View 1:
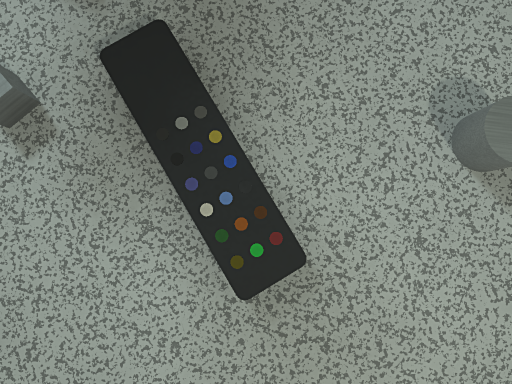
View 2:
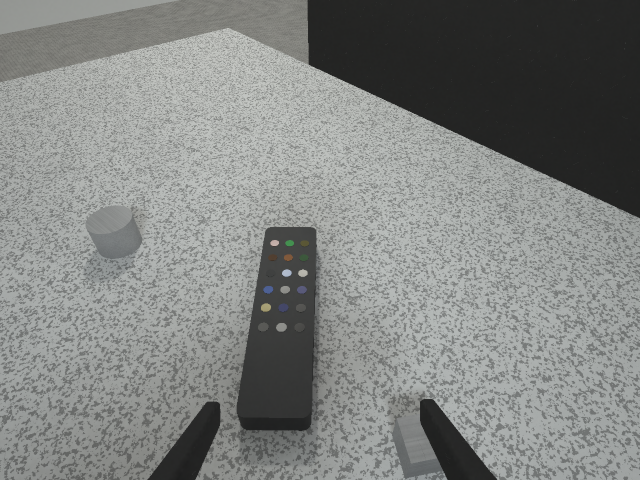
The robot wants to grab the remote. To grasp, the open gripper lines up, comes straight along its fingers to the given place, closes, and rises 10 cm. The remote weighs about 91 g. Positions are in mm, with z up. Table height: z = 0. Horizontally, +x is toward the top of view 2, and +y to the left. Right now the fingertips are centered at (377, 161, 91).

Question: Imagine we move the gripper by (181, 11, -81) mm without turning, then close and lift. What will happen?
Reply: It's held firmly, and lifts cleanly.

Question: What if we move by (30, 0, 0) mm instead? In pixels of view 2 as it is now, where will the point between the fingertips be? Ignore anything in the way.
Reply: (320, 343)

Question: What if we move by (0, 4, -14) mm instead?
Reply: (310, 427)

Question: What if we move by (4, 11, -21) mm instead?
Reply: (295, 425)
